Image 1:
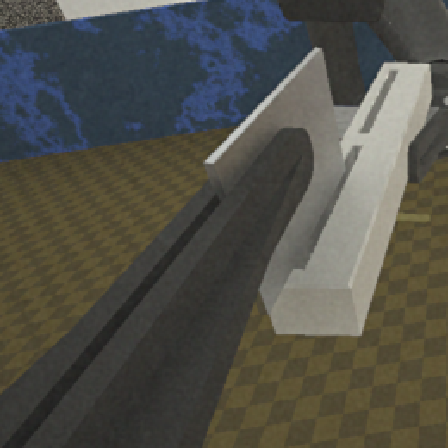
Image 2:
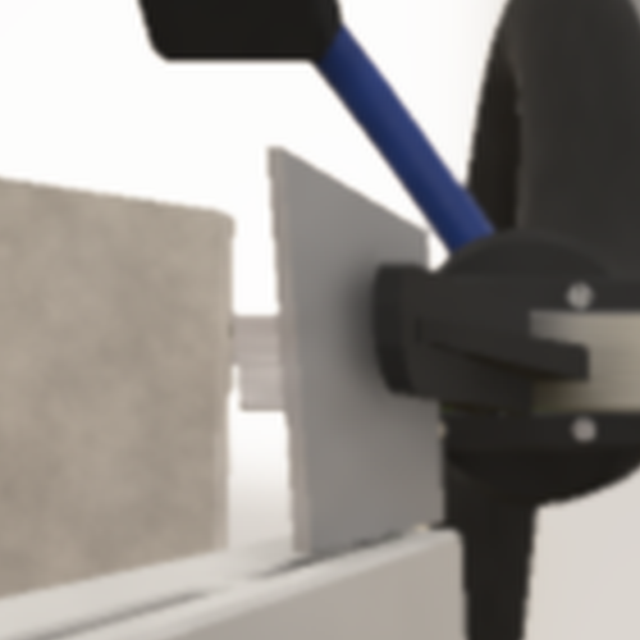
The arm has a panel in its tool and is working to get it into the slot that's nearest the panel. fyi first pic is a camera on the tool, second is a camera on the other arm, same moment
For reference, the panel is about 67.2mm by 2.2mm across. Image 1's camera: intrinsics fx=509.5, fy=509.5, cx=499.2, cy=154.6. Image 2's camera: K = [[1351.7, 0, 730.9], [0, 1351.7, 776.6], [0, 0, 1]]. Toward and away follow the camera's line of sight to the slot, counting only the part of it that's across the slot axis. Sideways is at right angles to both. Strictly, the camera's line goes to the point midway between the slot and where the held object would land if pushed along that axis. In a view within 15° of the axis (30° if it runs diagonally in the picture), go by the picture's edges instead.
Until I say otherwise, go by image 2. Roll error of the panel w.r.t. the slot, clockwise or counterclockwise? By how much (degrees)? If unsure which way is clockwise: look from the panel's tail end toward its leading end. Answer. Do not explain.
Clockwise, 1 degree

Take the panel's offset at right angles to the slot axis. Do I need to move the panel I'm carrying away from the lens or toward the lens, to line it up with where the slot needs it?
I need to move it toward the lens.

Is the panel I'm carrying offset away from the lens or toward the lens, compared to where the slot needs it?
It's offset away from the lens.

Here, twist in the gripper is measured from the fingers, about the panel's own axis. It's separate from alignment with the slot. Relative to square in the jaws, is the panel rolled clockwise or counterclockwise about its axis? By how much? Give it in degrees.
Clockwise, 1 degree

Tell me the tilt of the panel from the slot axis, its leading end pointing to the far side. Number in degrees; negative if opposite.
0
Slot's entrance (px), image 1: [332, 196]
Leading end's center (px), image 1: [310, 230]
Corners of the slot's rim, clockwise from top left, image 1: [352, 144], [362, 144], [304, 267], [289, 267]
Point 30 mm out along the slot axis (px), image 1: [316, 119]
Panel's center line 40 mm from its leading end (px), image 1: [281, 117]
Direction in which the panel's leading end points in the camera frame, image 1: [0.00, 0.84, 0.54]
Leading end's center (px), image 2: [380, 535]
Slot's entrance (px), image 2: [336, 552]
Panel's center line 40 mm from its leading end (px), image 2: [364, 250]
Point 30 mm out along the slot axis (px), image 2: [319, 320]
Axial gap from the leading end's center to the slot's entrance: 1 mm
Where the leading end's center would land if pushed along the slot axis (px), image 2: [381, 541]
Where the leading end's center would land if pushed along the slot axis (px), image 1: [311, 232]

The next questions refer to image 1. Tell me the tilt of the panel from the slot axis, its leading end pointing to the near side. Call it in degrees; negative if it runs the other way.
0
